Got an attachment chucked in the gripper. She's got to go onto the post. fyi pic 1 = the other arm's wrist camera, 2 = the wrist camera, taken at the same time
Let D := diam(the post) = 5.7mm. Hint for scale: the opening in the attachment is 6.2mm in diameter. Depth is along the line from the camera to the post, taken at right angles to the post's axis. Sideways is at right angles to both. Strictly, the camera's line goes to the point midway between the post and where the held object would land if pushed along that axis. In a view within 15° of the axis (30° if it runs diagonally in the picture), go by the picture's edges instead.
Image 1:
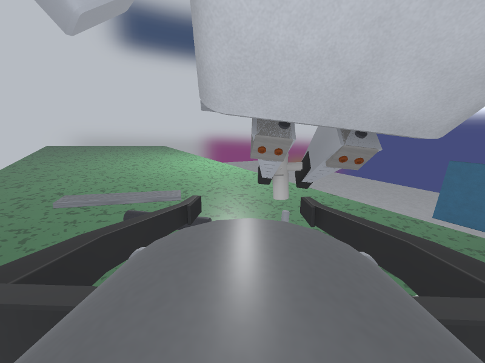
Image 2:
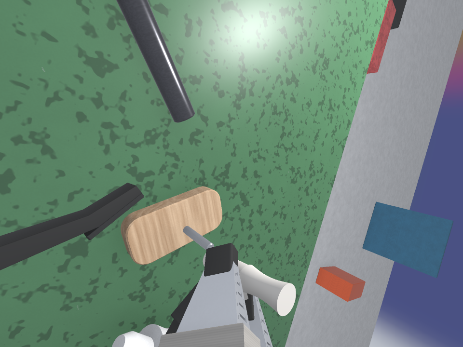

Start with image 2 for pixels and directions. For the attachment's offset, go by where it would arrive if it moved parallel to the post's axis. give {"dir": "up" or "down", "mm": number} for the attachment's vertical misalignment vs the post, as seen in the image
{"dir": "down", "mm": 4.8}
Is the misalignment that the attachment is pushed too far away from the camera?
No
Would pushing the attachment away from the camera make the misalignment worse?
No
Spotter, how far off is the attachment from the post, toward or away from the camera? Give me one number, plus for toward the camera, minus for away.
+6.9 mm
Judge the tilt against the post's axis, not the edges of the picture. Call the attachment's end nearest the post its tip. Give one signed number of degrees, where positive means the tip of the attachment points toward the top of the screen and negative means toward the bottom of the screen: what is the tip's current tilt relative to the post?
-7
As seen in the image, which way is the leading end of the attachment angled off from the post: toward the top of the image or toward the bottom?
bottom
